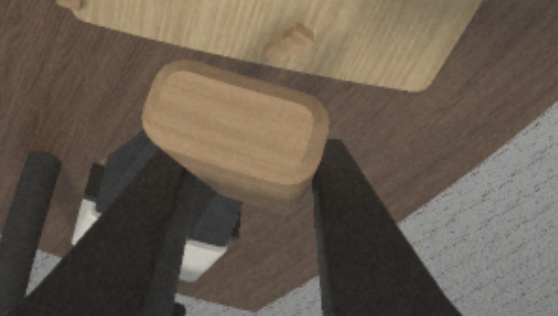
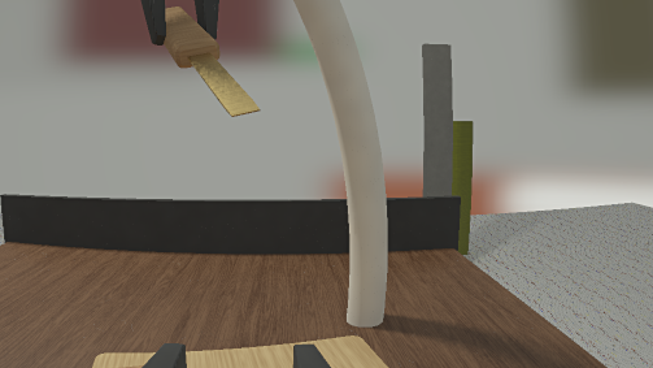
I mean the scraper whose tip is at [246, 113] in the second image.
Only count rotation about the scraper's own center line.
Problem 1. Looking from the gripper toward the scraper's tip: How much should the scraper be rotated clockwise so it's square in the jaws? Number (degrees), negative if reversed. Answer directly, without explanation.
-17
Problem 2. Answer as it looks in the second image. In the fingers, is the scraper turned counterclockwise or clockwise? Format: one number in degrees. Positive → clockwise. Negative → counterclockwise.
-17
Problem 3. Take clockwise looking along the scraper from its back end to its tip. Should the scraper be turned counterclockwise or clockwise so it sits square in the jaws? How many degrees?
17 deg counterclockwise
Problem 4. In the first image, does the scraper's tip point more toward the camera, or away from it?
Away
